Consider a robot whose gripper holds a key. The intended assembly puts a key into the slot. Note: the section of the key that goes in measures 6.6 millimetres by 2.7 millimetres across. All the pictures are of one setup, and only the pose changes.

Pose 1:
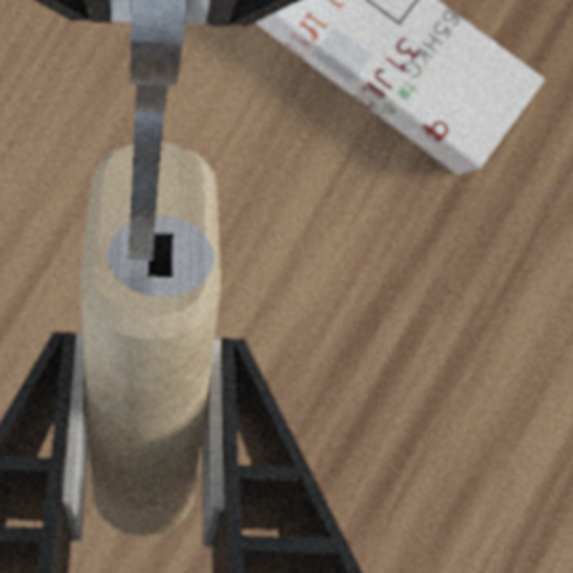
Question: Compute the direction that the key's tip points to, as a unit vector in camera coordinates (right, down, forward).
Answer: [-0.04, 0.64, 0.76]

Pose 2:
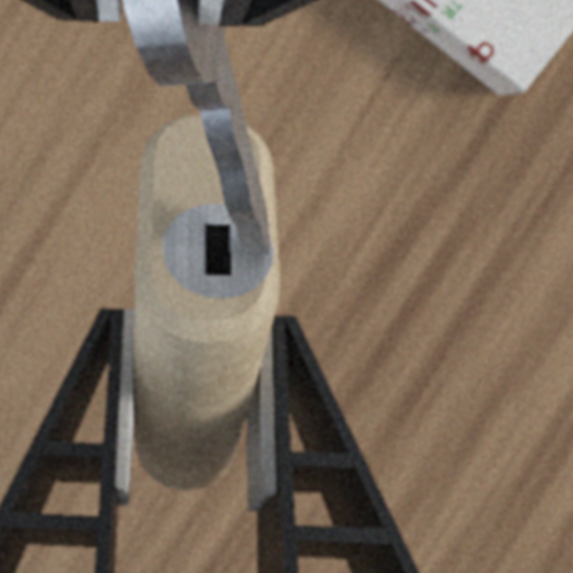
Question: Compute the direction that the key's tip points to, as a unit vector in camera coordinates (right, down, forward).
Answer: [0.26, 0.63, 0.73]

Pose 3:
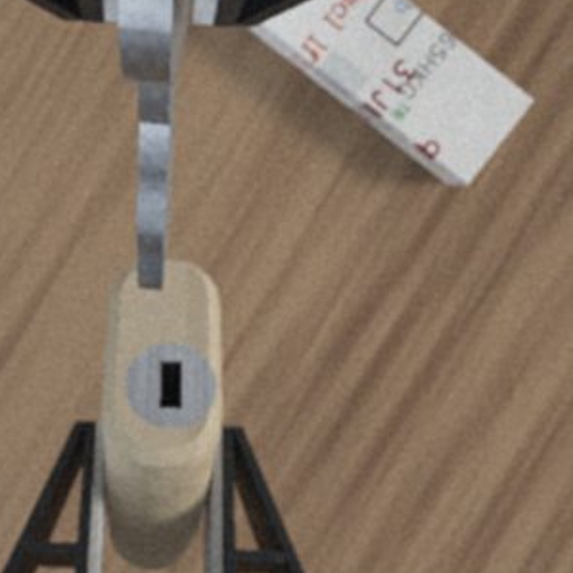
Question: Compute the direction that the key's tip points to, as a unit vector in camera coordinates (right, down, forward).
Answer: [-0.02, 0.72, 0.69]
